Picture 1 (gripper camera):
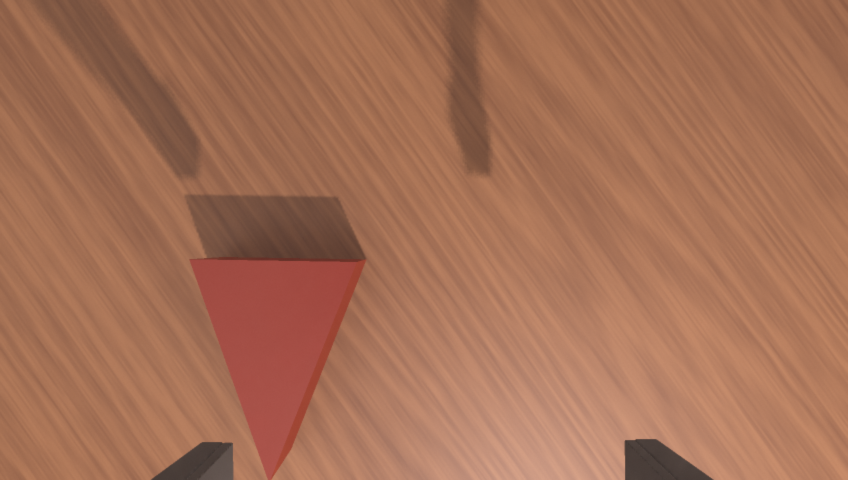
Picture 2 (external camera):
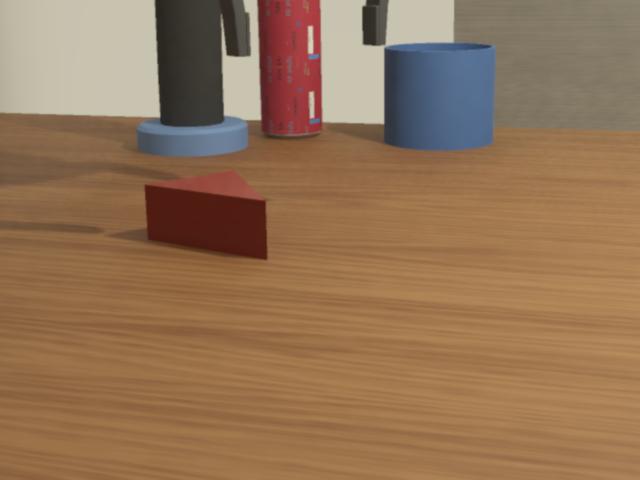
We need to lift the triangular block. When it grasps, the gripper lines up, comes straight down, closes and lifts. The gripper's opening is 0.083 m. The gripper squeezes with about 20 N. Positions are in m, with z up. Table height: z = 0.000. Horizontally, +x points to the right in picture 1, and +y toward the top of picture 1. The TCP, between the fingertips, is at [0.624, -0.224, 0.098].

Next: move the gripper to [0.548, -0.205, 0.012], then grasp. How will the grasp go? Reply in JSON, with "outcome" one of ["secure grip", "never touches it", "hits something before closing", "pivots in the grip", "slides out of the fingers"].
{"outcome": "hits something before closing"}

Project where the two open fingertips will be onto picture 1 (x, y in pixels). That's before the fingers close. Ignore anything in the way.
[109, 323] and [334, 321]

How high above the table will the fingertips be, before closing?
0.012 m

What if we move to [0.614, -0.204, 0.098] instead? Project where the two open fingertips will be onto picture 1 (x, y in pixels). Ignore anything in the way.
[189, 375] and [579, 372]

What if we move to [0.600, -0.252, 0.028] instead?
[234, 467] and [479, 466]
